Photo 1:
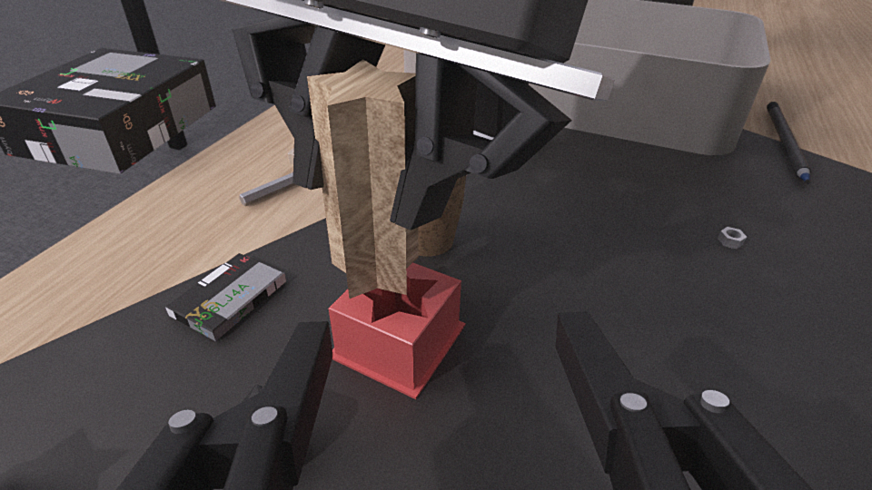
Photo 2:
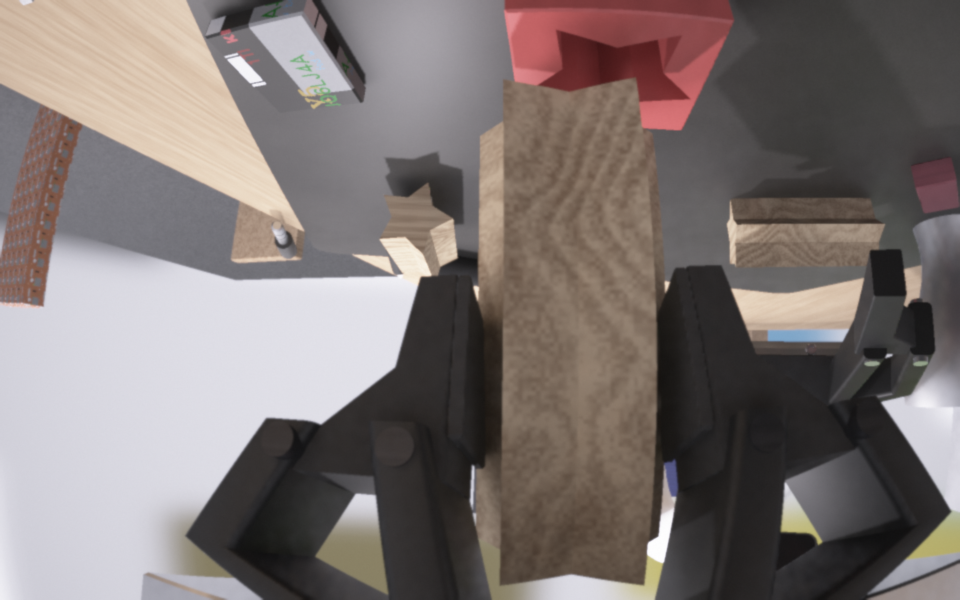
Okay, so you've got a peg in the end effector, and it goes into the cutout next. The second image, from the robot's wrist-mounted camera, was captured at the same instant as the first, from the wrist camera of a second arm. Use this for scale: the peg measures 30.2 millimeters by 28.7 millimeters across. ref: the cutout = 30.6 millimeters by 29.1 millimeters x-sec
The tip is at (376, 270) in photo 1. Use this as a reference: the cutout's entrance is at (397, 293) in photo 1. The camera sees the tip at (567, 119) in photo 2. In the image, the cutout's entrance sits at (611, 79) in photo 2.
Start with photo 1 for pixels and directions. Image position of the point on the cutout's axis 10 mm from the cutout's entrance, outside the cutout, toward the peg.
(396, 272)

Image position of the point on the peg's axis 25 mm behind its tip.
(372, 212)

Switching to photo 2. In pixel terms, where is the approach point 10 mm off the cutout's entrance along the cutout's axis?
(616, 129)

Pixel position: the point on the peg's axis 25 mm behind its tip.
(574, 269)

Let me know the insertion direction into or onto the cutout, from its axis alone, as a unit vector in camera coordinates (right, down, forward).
[0.04, -0.99, 0.14]

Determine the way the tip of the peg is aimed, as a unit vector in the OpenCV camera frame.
[0.01, -0.99, 0.12]

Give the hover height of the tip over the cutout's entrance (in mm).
8

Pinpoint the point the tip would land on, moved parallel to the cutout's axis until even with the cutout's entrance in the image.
(566, 80)

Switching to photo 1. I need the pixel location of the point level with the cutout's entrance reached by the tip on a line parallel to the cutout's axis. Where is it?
(377, 286)

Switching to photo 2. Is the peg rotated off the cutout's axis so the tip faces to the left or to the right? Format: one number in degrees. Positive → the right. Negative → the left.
-1

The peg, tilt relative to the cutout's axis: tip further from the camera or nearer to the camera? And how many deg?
1° nearer

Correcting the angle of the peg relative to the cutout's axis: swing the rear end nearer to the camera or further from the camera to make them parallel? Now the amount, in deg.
1° nearer

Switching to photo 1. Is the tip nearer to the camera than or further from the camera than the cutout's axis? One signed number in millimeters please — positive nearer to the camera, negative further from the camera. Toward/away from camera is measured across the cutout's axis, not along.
-4

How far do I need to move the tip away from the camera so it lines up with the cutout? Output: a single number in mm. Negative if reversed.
-4

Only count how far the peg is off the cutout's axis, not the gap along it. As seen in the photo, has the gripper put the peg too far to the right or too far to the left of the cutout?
It has put it too far to the left.
